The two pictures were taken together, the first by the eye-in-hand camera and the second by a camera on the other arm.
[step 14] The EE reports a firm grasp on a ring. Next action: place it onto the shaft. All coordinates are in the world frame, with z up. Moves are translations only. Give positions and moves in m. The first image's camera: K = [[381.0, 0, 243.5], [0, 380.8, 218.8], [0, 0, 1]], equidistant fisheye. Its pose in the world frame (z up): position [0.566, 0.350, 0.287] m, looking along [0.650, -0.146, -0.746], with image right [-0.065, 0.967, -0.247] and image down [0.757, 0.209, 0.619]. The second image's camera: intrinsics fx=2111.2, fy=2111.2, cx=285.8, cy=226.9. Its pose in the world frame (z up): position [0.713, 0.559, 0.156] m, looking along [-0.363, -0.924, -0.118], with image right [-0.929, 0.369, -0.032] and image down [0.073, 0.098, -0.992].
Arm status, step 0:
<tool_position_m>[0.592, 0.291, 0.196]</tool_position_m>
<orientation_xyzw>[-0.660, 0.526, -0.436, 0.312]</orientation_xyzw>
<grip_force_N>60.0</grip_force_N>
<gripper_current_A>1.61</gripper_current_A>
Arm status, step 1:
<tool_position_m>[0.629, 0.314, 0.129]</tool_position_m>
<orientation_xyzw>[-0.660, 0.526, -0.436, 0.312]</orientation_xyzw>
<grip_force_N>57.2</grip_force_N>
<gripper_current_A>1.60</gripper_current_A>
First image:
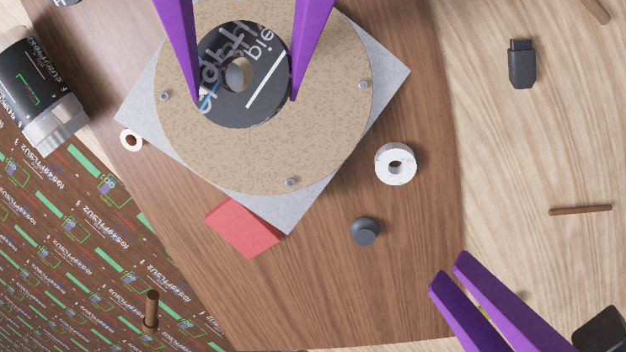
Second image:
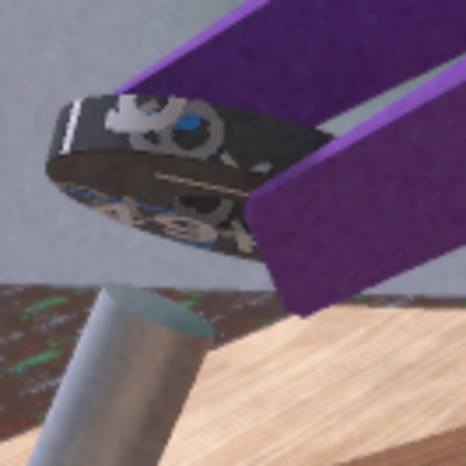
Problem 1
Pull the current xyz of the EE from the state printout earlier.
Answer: [0.629, 0.314, 0.129]
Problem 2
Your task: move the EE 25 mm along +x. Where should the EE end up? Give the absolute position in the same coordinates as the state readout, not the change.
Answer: [0.654, 0.314, 0.129]
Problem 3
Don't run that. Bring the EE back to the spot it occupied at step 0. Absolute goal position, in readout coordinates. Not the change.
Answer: [0.592, 0.291, 0.196]
